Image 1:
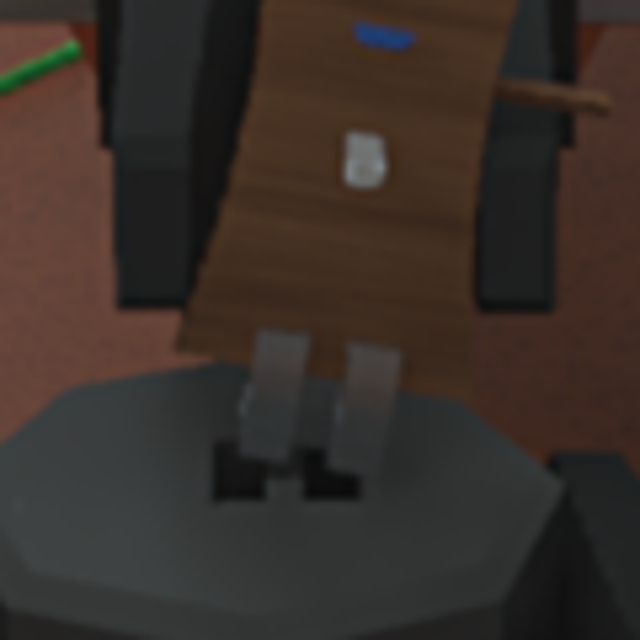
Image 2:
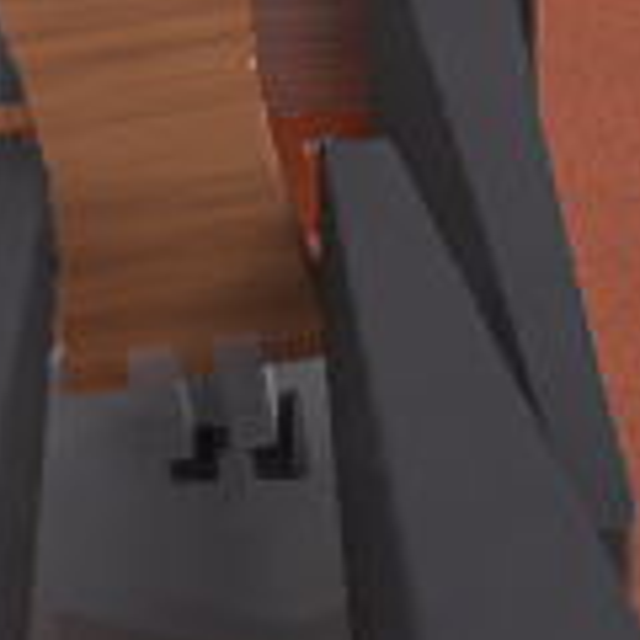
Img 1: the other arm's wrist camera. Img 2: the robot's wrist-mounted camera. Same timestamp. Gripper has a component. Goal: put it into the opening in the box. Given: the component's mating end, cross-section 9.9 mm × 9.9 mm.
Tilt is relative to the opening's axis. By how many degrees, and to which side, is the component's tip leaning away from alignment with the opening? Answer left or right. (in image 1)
10 degrees, left

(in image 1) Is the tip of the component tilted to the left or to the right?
The tip is tilted to the left.

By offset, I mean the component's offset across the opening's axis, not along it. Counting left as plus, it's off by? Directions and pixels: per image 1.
-2 mm

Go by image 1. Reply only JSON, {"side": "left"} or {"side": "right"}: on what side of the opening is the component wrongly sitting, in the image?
{"side": "right"}

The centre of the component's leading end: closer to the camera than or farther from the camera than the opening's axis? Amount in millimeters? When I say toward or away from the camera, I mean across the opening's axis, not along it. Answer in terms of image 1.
0 mm
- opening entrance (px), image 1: (284, 465)
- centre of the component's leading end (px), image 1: (308, 438)
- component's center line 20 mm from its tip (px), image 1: (355, 170)
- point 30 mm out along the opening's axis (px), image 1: (281, 57)
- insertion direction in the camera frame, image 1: [0.01, 0.98, 0.19]
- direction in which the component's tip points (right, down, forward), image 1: [-0.16, 0.97, 0.16]
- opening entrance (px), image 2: (235, 434)
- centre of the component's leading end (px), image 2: (212, 412)
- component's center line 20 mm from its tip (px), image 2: (166, 186)
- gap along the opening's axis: 2 mm
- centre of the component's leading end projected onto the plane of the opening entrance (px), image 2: (212, 435)
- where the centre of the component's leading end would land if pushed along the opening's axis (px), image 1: (309, 465)
